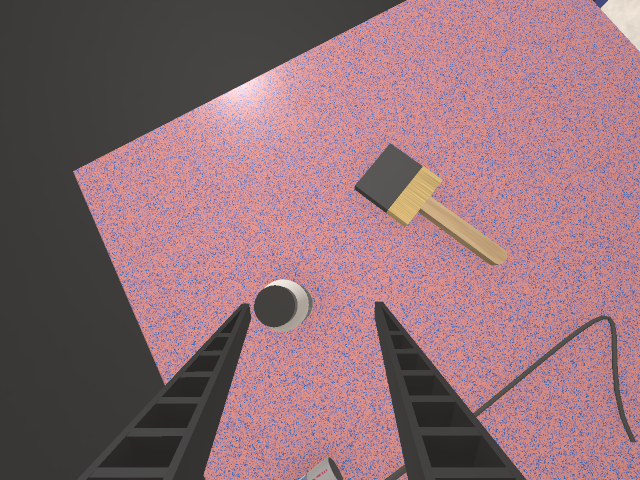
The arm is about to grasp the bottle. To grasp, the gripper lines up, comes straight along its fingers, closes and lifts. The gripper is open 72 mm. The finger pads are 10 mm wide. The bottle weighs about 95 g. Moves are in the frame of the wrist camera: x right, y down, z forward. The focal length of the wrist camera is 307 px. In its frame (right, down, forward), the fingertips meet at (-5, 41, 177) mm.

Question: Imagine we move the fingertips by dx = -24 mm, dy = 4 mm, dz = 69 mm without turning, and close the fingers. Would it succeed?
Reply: Yes.

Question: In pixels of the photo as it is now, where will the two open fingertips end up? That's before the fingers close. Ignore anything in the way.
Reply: (239, 295) and (328, 294)

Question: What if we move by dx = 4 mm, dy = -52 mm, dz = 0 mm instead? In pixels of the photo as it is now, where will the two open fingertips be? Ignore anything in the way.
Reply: (257, 220) and (381, 217)

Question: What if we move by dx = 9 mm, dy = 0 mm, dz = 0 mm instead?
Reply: (265, 310) and (389, 309)

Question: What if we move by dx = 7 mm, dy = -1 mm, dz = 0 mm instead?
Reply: (262, 308) and (386, 306)

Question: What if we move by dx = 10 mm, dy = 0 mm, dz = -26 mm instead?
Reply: (258, 322) and (403, 321)

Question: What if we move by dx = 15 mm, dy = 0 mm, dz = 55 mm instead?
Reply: (286, 294) and (382, 292)

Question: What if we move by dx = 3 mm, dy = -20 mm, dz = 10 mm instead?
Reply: (258, 275) and (376, 273)

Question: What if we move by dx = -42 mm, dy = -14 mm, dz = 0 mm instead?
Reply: (178, 286) and (302, 284)

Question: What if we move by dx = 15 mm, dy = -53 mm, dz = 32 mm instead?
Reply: (283, 222) and (388, 219)
